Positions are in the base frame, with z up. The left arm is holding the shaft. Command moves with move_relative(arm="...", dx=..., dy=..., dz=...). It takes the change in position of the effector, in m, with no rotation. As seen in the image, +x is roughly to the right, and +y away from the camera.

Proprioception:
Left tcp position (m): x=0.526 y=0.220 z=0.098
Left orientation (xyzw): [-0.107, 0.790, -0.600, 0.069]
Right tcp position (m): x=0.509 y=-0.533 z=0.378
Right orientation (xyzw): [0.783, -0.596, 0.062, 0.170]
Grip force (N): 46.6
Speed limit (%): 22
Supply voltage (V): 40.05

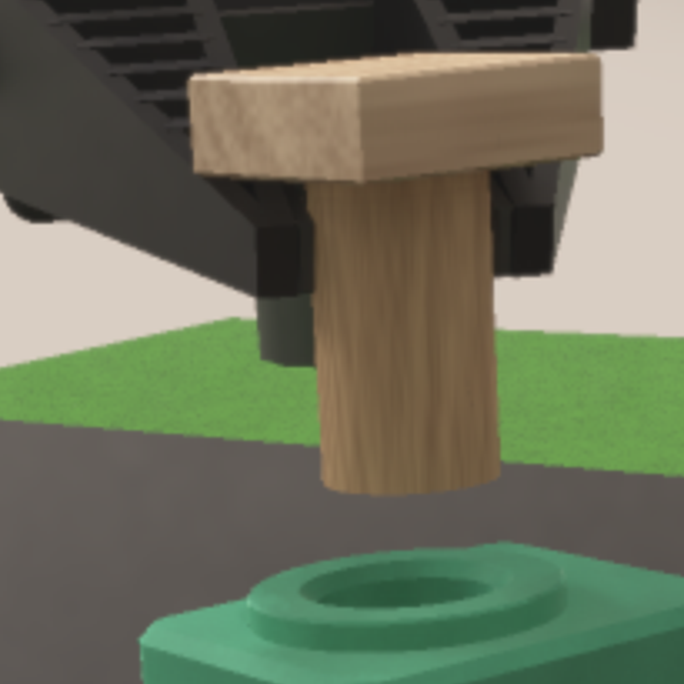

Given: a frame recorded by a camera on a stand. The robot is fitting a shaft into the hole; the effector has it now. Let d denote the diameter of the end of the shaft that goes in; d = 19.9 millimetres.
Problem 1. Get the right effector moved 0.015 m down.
move_relative(arm="right", dx=0.000, dy=0.000, dz=-0.015)

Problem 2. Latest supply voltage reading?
40.05 V
